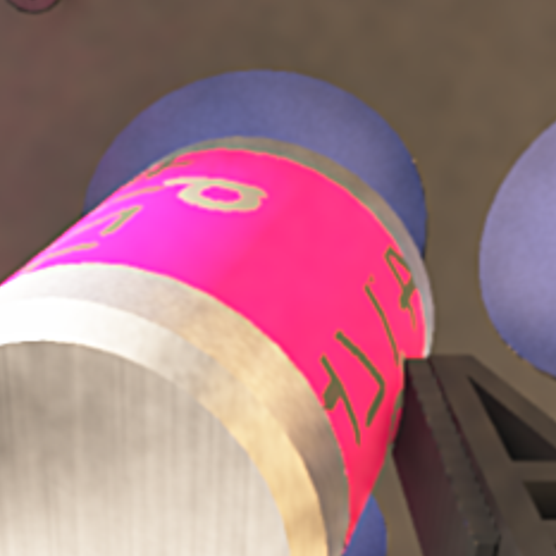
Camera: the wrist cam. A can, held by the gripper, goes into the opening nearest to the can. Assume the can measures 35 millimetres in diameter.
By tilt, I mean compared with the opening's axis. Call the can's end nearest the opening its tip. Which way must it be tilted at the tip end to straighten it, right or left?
left
